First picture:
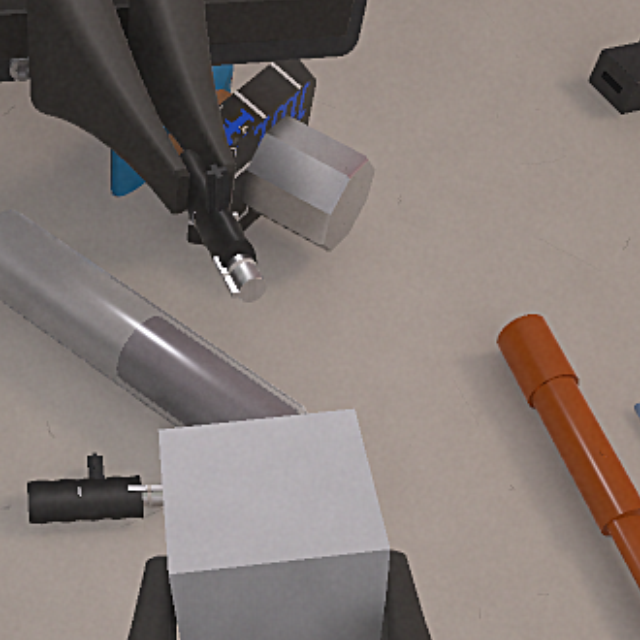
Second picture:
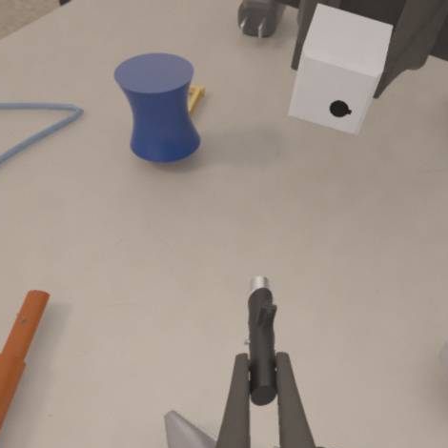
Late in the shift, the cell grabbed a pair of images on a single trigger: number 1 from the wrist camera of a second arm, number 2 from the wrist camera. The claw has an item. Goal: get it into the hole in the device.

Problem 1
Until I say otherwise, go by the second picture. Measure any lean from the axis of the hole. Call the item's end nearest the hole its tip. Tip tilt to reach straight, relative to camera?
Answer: 7° toward the camera.
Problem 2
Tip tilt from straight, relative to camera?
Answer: 7° away from the camera.
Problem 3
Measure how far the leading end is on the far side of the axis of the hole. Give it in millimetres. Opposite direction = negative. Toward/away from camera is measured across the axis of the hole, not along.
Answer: 10.9
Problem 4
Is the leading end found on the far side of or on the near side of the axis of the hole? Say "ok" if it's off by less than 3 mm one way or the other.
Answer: far side
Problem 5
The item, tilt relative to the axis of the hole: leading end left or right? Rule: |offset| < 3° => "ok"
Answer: left
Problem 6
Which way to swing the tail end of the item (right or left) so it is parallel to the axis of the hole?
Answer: left
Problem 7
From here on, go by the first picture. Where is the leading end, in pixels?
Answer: (252, 290)
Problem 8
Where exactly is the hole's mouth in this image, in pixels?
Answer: (235, 495)
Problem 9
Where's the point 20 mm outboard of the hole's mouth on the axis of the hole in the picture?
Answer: (220, 380)
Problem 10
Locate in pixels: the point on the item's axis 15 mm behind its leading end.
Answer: (219, 230)
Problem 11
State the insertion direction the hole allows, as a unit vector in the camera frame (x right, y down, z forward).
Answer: [0.11, 0.76, -0.64]
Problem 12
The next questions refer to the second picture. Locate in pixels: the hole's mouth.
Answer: (339, 109)
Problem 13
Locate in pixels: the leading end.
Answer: (259, 282)
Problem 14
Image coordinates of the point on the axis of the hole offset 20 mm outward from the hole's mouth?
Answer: (325, 161)
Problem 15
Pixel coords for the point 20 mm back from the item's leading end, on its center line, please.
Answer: (262, 353)
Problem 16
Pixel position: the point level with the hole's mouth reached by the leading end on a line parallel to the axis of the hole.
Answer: (304, 133)
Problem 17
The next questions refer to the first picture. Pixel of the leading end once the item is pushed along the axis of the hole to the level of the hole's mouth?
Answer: (298, 548)
